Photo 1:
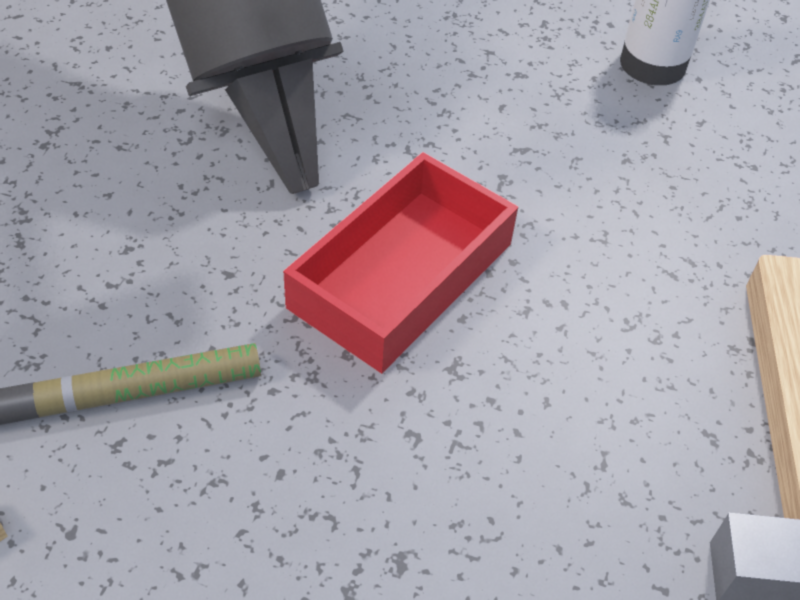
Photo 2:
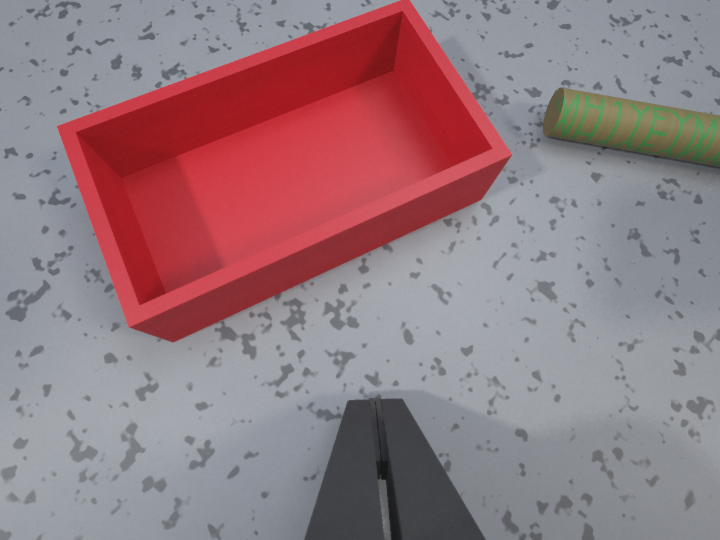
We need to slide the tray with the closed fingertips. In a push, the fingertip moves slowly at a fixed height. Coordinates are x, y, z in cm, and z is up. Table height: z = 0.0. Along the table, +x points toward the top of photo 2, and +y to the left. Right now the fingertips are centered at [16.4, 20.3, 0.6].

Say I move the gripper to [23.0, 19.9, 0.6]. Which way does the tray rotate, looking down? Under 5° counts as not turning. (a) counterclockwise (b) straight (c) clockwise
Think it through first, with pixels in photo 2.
The push goes from [374, 407] to [385, 192].
In photo 2, it goes mostly up.
The center of mass is at [294, 173]. Projected to the push's height, it's at [295, 180].
The push's line passes right of the center of mass.
Pushing up, right of the center of mass, turns it counterclockwise.
Answer: a

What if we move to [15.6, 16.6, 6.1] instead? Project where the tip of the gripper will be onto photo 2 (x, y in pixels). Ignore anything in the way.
[628, 463]

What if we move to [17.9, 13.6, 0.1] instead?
[590, 355]

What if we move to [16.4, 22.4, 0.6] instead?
[300, 406]
